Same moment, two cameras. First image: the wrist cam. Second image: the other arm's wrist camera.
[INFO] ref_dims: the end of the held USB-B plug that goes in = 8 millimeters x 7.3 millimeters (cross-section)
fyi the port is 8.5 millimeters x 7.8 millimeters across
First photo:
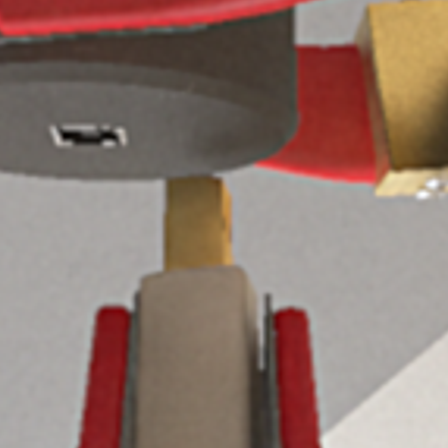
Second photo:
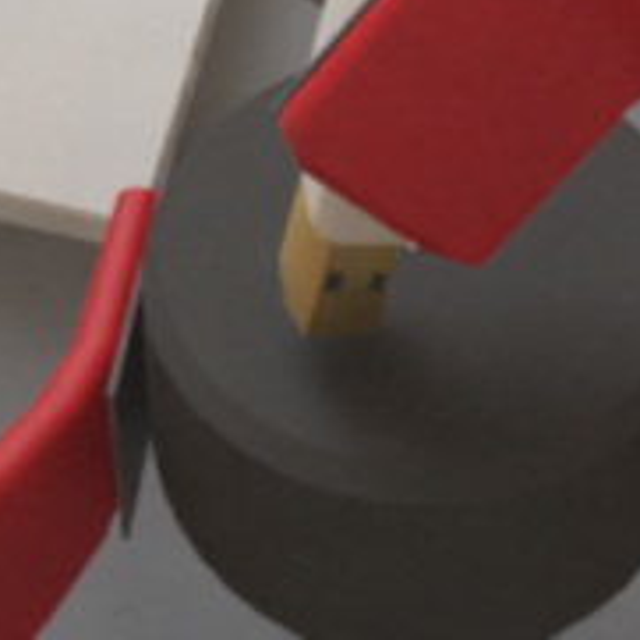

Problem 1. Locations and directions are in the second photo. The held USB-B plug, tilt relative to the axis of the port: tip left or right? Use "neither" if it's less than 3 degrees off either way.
left

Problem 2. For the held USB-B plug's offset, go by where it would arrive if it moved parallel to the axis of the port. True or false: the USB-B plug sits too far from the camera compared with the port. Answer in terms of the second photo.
False

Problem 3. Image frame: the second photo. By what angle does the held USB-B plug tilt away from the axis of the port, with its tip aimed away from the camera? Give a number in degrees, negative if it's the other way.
2

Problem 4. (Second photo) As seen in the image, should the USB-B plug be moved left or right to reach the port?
Right

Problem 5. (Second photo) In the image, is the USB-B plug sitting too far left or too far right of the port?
Left

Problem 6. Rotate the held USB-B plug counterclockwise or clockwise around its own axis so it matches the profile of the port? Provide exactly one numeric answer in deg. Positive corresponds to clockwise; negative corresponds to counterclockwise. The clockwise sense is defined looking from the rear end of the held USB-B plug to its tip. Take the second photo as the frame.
13

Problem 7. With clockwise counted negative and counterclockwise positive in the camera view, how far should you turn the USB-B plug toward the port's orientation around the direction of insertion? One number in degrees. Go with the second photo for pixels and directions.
-13°
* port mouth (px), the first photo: (89,135)
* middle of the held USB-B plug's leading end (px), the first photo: (199,188)
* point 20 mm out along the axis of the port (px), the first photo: (75,317)
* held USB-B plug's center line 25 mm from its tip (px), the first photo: (199,404)
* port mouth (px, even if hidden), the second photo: (445,211)
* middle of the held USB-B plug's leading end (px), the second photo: (331,298)
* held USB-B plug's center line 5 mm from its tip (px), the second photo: (346,249)
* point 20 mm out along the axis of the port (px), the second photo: (447,21)
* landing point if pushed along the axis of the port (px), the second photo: (332,339)
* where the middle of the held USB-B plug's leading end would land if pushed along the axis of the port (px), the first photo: (200,156)
